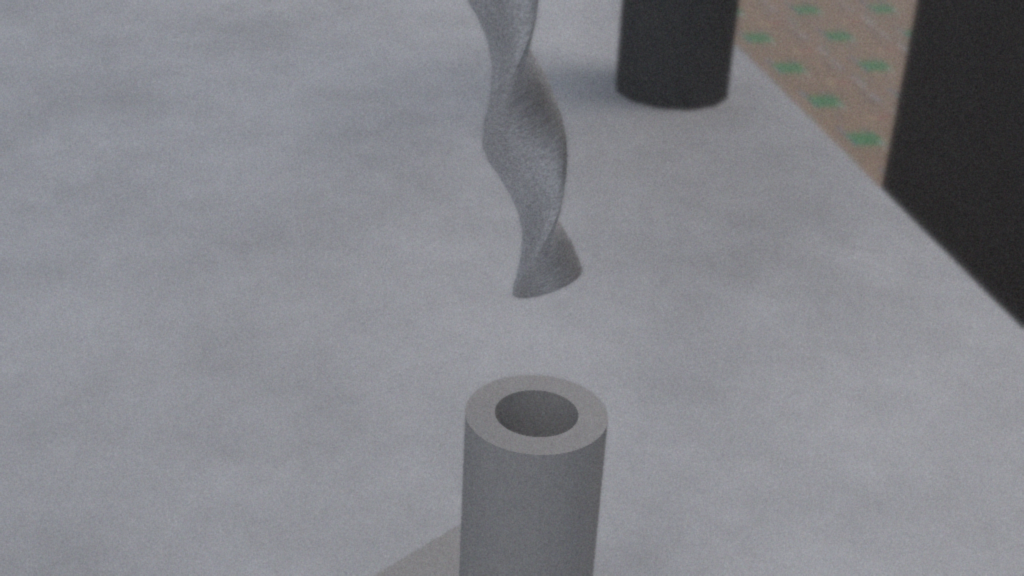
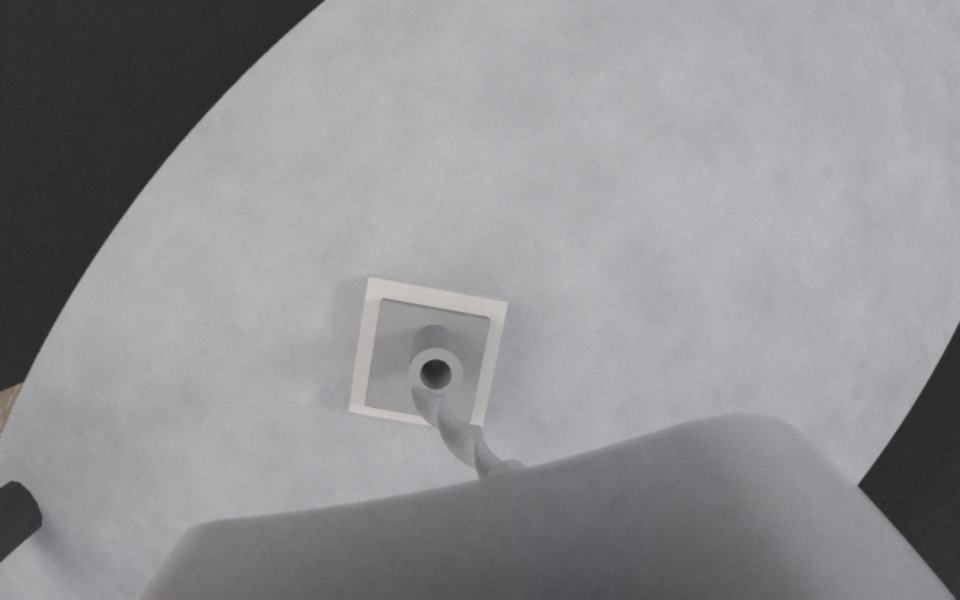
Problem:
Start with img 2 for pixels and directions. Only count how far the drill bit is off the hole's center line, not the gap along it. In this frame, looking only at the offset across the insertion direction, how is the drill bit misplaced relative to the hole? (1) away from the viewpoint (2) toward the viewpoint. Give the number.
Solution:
1

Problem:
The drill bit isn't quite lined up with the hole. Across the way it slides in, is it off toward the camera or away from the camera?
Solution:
away

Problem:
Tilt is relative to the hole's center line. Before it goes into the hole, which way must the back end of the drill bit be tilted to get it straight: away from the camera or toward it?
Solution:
The back end must be tilted 2° toward the camera.

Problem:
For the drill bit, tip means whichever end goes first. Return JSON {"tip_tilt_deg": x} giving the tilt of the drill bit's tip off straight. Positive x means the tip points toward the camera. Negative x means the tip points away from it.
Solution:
{"tip_tilt_deg": 2}

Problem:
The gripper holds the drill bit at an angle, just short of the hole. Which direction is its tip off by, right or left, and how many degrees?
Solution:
Left, 17 degrees

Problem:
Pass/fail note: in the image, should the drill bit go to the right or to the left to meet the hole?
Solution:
To the right

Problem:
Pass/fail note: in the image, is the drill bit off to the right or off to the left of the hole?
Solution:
Off to the left
